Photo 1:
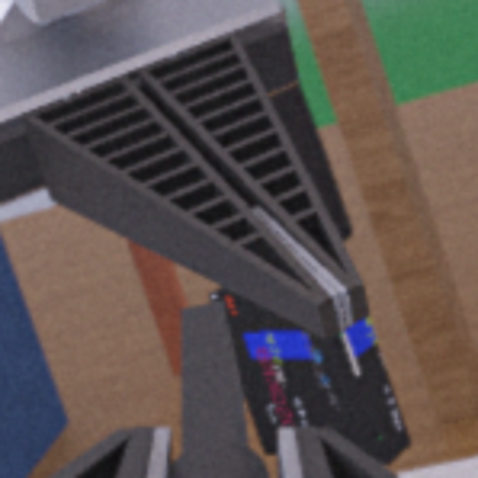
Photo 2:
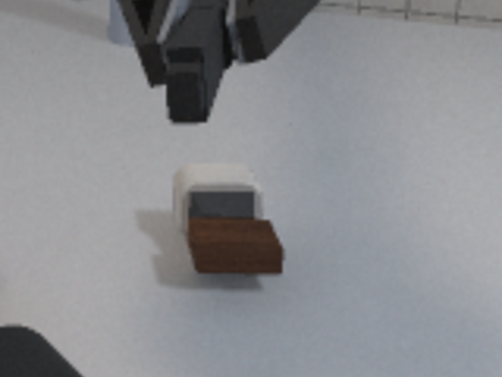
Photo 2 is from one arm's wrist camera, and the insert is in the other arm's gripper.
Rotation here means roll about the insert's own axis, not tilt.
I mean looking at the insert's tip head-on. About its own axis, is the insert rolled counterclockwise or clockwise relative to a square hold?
Clockwise
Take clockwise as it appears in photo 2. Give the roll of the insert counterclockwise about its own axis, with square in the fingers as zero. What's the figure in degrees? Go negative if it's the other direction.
-12
